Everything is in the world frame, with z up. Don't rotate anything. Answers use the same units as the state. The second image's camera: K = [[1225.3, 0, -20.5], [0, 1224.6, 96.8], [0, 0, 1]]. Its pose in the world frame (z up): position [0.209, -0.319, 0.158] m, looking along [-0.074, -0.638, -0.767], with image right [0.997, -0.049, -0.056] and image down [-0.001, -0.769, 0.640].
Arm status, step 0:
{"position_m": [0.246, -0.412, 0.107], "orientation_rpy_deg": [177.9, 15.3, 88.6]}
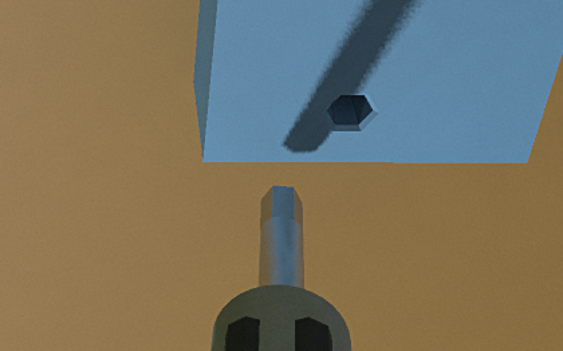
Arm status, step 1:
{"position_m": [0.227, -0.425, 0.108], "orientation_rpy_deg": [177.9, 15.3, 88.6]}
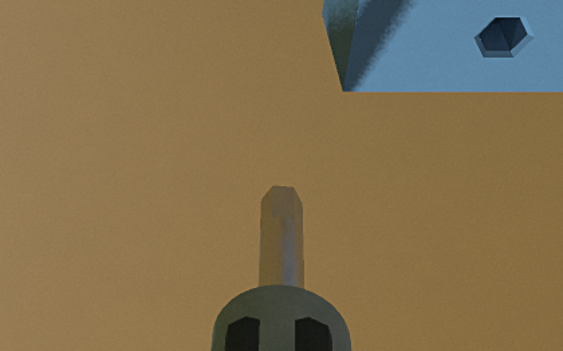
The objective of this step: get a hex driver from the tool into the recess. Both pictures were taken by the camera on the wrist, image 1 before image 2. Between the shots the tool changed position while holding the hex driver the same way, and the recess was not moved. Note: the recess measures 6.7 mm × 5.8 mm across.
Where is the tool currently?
[0.227, -0.425, 0.108]
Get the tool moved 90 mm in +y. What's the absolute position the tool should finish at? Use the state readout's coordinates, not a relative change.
[0.227, -0.335, 0.108]
